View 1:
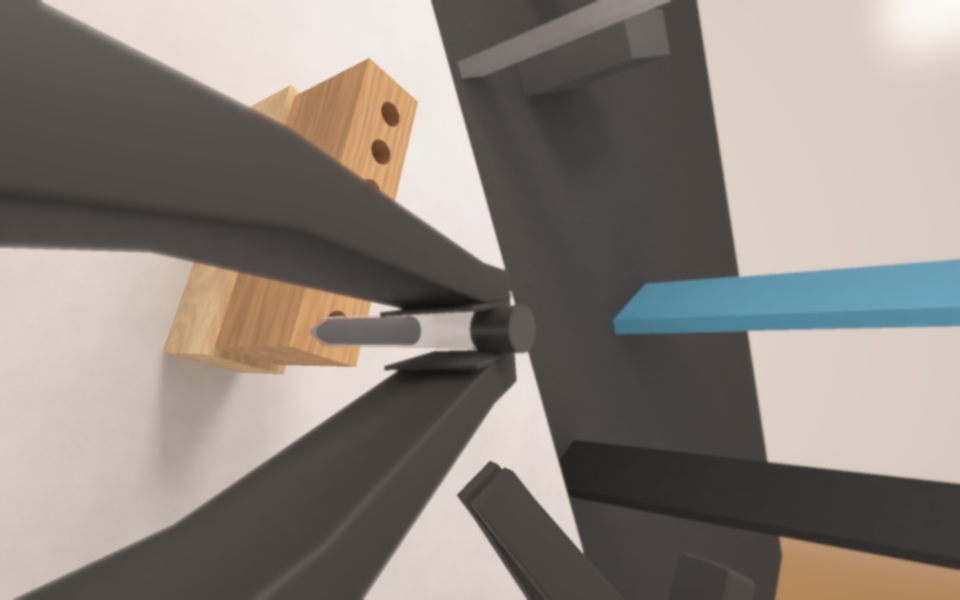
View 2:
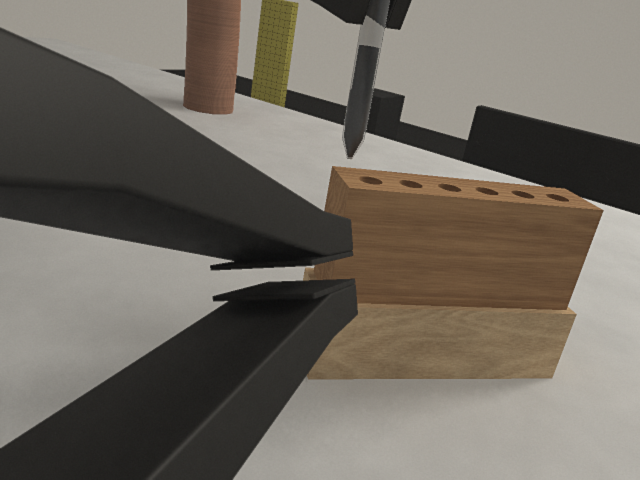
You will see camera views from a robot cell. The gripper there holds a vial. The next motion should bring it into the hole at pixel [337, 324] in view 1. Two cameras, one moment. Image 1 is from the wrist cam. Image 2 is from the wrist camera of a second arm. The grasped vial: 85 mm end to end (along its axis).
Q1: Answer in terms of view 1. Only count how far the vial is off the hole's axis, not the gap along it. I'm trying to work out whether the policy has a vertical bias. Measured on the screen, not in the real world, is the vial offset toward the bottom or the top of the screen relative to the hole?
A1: Bottom
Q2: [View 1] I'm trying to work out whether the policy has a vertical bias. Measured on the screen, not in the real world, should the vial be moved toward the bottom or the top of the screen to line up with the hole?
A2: Top
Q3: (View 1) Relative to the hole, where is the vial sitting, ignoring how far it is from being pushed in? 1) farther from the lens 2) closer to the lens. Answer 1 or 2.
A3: 2
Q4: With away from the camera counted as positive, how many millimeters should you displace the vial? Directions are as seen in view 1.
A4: 14.3 mm
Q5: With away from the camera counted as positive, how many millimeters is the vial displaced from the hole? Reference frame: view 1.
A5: -14.3 mm
